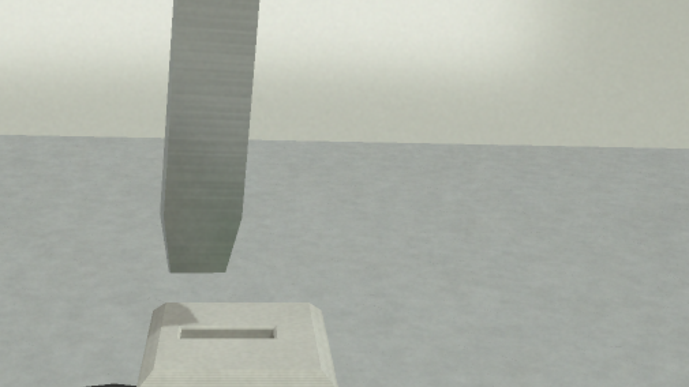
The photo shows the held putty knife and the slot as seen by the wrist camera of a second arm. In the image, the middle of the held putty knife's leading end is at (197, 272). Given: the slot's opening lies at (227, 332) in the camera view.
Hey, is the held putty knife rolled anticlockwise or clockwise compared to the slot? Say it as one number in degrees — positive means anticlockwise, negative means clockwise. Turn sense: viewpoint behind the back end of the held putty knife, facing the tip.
19

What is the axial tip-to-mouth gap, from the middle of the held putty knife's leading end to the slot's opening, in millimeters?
9.4

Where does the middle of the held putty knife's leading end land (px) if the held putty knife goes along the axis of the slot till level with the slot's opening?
(198, 334)

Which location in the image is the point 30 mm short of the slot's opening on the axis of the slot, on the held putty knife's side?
(226, 124)

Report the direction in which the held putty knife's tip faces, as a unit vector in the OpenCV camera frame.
[-0.08, 0.97, 0.22]

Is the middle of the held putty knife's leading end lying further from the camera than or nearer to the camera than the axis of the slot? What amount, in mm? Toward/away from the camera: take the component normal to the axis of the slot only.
0.7 mm nearer

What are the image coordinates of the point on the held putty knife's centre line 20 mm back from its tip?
(207, 128)

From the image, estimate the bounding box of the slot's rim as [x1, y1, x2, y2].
[179, 326, 274, 337]

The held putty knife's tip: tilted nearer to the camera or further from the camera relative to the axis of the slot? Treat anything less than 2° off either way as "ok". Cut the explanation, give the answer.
Nearer

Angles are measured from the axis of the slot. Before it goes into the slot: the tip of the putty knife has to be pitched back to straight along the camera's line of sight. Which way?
Away from the lens

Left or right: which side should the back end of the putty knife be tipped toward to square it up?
Left

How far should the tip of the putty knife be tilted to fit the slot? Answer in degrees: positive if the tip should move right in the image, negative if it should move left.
+5°
